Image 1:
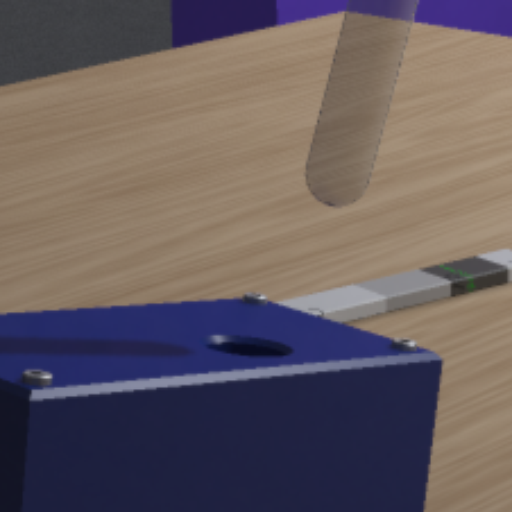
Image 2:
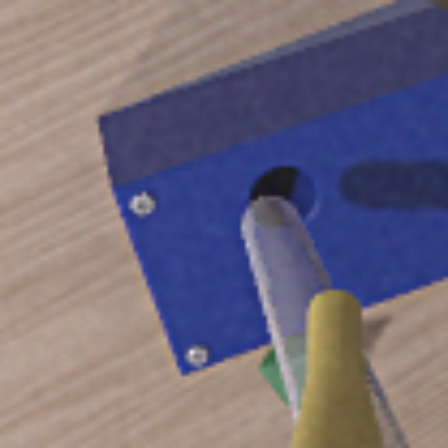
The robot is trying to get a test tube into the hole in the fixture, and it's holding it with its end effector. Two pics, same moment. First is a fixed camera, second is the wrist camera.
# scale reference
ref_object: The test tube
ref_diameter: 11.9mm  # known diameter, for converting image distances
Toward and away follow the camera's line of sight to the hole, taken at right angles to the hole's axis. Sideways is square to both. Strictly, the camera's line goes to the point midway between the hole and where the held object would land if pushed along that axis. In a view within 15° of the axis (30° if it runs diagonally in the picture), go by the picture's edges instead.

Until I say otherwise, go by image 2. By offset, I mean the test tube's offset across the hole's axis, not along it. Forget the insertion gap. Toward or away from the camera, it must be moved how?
Away from the camera

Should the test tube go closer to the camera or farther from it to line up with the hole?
Farther

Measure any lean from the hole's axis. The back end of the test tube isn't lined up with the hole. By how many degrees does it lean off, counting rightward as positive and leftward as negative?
-2.0°

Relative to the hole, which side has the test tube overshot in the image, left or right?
Left

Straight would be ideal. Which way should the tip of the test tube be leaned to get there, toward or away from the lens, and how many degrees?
Toward the lens, 8.7°

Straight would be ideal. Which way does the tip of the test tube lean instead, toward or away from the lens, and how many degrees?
Away from the lens, 8.7°

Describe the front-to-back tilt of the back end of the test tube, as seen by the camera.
Leaning toward the camera
